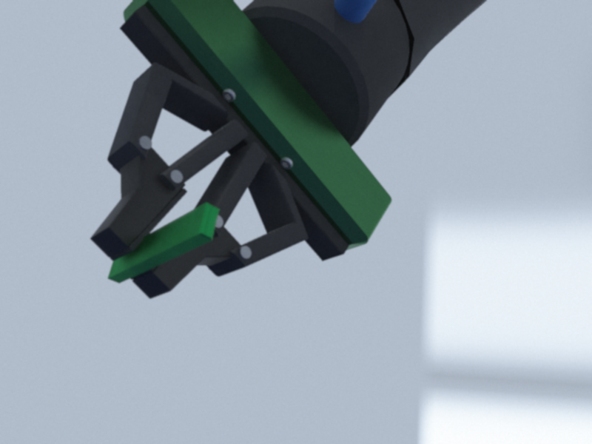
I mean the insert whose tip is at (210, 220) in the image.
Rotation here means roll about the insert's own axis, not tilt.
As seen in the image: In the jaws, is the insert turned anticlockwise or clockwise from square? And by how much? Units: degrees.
24° anticlockwise
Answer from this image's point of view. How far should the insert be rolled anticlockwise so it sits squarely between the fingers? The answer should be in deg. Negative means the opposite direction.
-24
